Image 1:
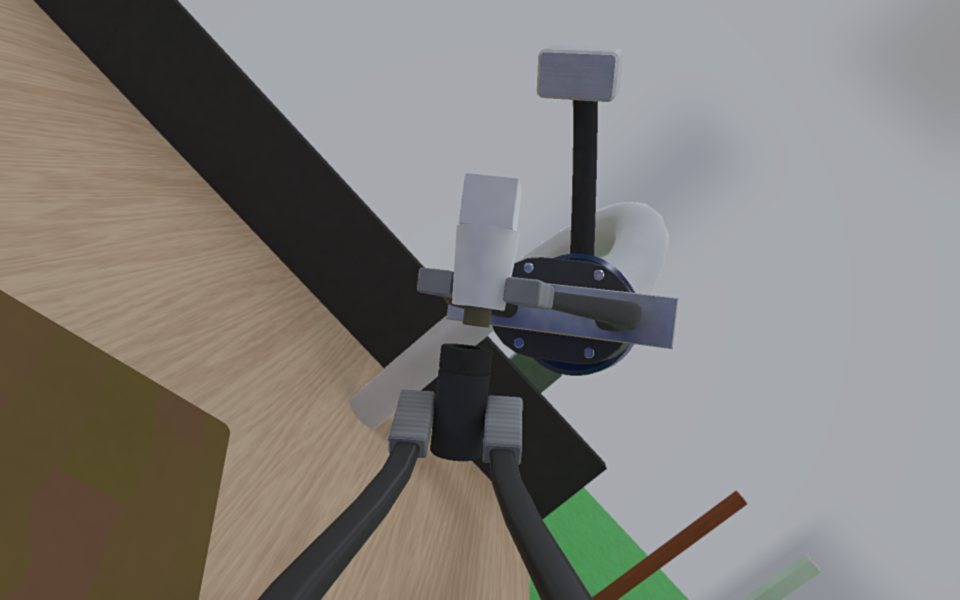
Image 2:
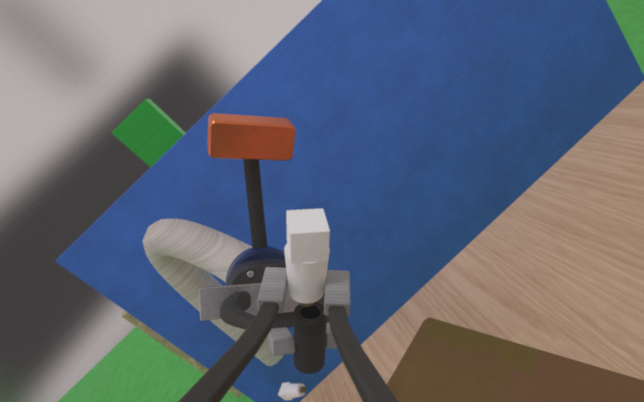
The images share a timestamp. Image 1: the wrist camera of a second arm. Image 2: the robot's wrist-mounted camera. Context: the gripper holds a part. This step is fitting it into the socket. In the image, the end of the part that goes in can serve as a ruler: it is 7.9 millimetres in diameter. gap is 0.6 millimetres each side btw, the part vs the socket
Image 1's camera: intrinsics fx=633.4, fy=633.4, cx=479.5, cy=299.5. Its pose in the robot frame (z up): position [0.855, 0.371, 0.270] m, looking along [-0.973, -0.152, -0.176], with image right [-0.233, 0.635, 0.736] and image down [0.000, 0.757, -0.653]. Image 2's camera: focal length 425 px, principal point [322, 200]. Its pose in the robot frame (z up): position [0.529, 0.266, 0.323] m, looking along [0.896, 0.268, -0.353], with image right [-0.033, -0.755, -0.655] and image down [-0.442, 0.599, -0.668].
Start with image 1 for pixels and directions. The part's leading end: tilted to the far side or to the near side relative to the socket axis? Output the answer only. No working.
Near side
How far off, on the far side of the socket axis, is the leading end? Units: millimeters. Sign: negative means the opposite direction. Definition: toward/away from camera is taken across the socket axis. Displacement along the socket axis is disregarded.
-0.2
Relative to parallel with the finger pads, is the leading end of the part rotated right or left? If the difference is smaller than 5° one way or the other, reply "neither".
neither
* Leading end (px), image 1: [475, 326]
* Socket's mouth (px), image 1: [467, 346]
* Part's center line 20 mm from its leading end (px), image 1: [484, 257]
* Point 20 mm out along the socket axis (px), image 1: [474, 278]
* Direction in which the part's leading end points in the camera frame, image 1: [-0.13, 0.99, -0.03]
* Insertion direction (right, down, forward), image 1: [-0.11, 0.99, 0.03]
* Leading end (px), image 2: [306, 300]
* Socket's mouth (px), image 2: [310, 311]
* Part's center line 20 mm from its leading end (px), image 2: [306, 264]
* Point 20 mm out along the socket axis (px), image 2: [311, 275]
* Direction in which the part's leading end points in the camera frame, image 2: [-0.03, 0.87, 0.49]
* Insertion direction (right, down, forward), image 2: [-0.03, 0.90, 0.44]
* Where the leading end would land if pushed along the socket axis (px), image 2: [306, 311]
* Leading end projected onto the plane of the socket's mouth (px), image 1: [473, 347]
